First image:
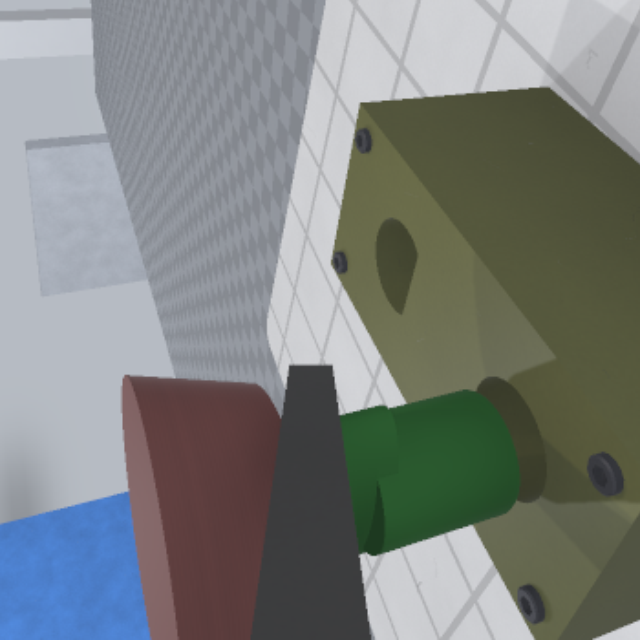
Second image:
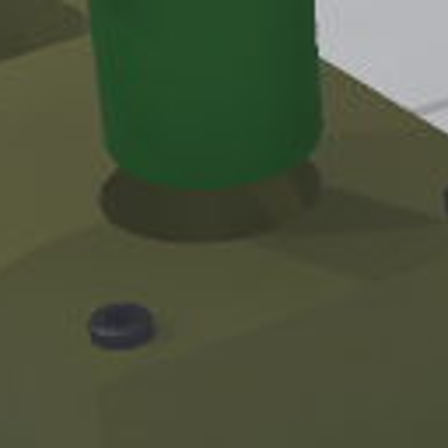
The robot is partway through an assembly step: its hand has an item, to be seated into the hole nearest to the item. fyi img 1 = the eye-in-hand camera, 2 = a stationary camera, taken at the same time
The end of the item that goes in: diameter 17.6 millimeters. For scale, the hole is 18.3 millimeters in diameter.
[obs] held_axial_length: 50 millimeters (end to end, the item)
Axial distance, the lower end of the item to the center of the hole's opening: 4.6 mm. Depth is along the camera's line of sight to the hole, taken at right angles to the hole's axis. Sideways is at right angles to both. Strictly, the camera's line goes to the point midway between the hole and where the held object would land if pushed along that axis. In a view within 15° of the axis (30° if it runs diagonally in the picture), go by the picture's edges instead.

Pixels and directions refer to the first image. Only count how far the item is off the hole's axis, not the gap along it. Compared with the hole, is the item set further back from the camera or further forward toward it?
Further forward
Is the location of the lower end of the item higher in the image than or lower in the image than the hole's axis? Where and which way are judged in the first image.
lower
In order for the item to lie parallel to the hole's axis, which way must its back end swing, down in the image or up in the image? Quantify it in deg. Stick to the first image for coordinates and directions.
0°
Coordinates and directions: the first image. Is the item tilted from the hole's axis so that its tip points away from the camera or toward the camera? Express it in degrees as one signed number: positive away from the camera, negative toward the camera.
0
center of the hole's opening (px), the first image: [507, 438]
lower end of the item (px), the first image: [485, 449]
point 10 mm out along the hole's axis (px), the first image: [450, 454]
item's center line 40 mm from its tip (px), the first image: [222, 524]
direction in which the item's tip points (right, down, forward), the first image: [0.93, -0.10, 0.35]
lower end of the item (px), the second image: [214, 141]
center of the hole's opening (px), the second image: [210, 190]
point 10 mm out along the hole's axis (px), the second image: [199, 75]
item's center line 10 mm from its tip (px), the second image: [203, 23]
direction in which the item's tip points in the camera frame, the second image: [0.06, 0.78, 0.62]
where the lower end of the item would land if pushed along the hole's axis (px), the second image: [219, 192]
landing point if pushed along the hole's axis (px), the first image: [510, 442]
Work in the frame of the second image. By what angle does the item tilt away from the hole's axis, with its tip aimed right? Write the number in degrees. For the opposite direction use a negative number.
0
